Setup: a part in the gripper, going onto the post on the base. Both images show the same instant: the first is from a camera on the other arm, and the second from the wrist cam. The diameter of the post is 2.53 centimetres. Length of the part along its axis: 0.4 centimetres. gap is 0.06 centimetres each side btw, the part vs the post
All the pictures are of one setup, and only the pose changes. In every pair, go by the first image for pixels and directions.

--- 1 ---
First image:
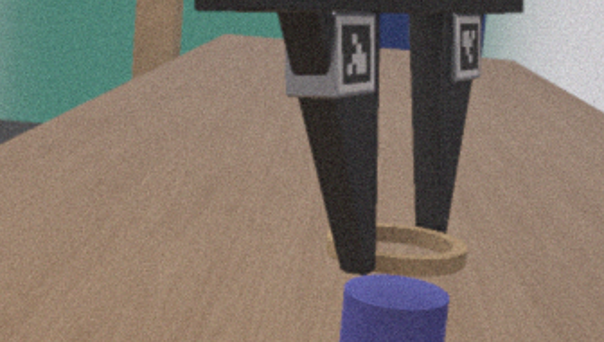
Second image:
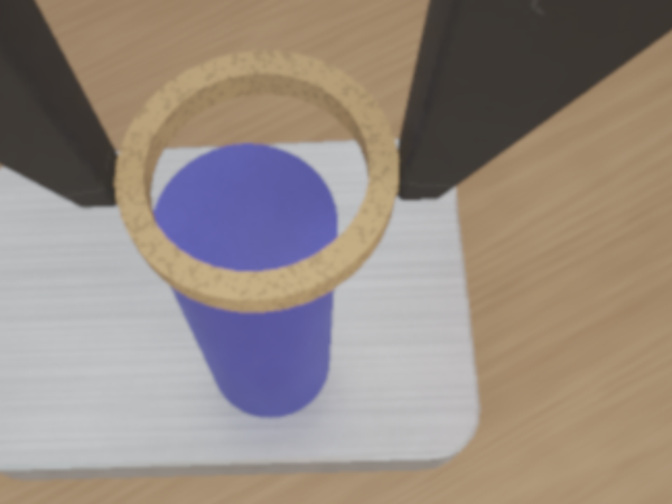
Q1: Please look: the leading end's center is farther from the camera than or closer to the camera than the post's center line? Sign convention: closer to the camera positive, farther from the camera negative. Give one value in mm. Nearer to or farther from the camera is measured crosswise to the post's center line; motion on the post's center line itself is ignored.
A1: 2.4
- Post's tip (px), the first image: (396, 291)
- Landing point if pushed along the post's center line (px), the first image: (391, 294)

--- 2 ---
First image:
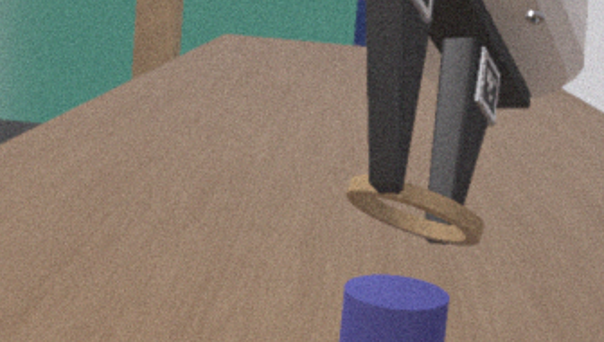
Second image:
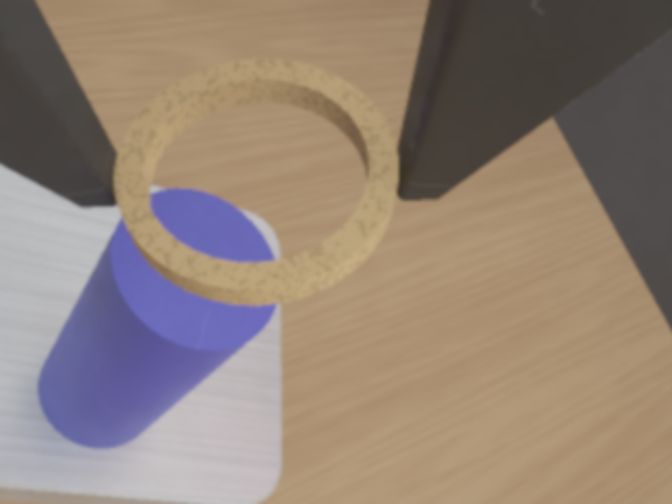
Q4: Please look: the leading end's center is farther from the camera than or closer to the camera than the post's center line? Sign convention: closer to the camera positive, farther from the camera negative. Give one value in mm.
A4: 1.4
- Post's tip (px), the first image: (396, 291)
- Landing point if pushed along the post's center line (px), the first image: (403, 294)
